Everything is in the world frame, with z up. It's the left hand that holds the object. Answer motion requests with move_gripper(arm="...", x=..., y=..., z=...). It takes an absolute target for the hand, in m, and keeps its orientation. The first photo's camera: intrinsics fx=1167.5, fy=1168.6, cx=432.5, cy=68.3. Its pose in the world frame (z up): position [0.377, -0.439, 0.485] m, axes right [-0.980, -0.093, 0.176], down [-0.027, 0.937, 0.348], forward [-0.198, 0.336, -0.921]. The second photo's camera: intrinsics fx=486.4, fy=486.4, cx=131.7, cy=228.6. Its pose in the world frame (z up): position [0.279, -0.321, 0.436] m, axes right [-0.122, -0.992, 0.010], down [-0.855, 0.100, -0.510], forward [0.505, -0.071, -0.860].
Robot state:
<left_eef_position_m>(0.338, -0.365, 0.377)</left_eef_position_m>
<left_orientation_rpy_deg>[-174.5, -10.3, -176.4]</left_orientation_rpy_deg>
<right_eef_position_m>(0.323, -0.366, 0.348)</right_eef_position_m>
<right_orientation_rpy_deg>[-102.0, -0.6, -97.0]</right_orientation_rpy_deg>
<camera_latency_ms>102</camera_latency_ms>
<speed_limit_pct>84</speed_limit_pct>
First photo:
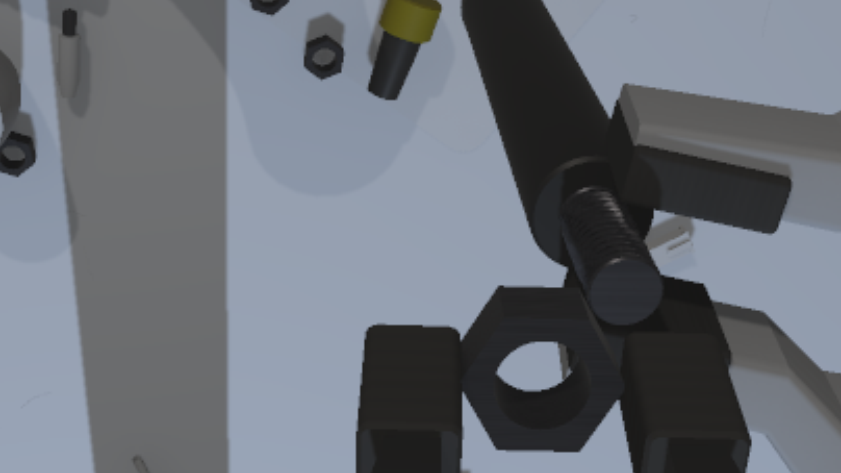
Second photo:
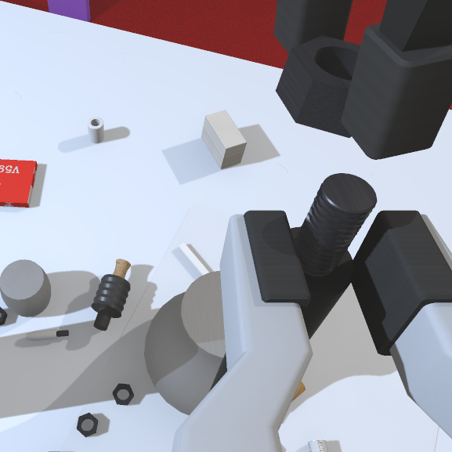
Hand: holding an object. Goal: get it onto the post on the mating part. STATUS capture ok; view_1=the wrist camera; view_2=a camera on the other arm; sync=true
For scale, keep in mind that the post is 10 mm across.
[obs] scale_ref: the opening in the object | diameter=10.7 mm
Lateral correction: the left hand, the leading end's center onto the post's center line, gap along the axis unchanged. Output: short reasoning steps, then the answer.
Now at (0.338, -0.365, 0.377)
Move by (-0.013, -0.003, 0.001)
x: 0.338 - 0.013 = 0.325
y: -0.365 - 0.003 = -0.368
z: 0.377 + 0.001 = 0.378
=> move_gripper(arm="left", x=0.325, y=-0.368, z=0.378)
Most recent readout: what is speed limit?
84%
